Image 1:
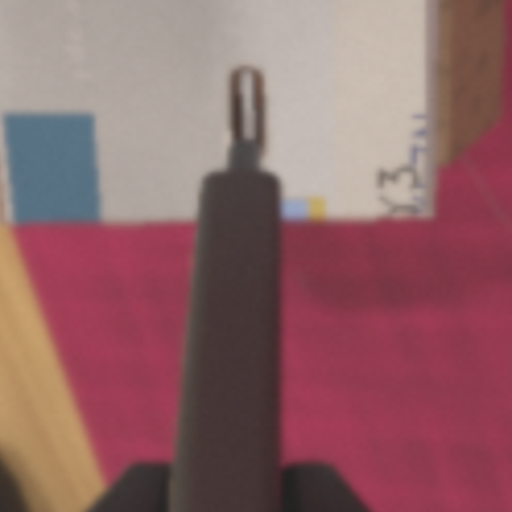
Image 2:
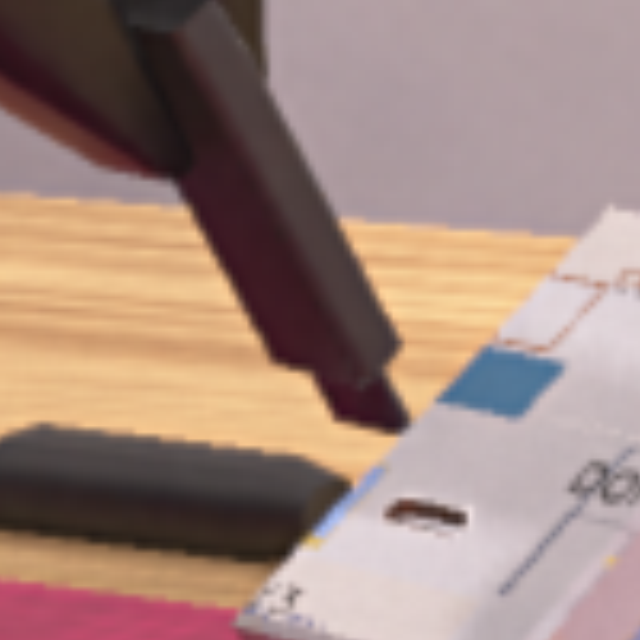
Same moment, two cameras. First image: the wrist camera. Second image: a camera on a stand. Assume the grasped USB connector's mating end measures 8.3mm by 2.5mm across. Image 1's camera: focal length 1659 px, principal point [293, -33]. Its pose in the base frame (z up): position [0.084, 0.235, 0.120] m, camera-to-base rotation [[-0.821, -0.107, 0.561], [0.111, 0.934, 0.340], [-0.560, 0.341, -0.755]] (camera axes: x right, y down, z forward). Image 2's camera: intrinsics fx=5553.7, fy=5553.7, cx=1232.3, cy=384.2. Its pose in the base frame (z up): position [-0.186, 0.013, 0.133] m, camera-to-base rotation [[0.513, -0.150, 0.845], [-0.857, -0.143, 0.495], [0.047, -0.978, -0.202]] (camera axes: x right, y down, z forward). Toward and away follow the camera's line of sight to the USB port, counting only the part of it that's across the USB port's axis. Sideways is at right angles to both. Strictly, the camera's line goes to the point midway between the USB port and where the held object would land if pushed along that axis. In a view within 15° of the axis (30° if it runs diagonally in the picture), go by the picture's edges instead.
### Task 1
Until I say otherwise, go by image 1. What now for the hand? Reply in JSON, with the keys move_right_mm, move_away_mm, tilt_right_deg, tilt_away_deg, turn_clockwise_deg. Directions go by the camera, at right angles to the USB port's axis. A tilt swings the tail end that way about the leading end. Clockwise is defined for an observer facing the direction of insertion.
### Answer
{"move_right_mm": -0.1, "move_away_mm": 0.0, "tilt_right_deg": 0, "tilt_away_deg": 0, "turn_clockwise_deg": -1}
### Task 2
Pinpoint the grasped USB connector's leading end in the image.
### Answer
[245, 186]
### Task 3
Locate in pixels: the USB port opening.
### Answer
[247, 115]
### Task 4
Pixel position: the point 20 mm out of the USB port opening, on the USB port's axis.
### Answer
[240, 260]
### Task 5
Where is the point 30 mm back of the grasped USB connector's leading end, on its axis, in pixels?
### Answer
[230, 471]
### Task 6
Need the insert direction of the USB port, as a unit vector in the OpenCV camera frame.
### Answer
[0.00, -0.40, 0.92]
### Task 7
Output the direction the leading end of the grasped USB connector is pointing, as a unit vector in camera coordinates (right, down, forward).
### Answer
[0.00, -0.40, 0.92]
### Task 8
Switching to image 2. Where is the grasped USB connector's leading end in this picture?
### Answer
[373, 421]
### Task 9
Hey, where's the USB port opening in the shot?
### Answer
[426, 516]
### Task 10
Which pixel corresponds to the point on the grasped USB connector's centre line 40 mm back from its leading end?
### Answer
[163, 30]
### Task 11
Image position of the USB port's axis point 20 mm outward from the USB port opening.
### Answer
[327, 332]
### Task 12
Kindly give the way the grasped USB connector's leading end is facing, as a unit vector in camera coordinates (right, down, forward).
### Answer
[0.30, 0.74, 0.61]
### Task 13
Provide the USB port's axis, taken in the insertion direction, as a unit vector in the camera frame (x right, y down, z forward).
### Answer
[0.30, 0.74, 0.61]
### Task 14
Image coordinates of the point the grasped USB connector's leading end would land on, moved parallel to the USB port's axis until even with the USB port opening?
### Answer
[425, 517]
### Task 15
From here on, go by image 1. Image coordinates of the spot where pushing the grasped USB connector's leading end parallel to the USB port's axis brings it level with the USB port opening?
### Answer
[248, 115]
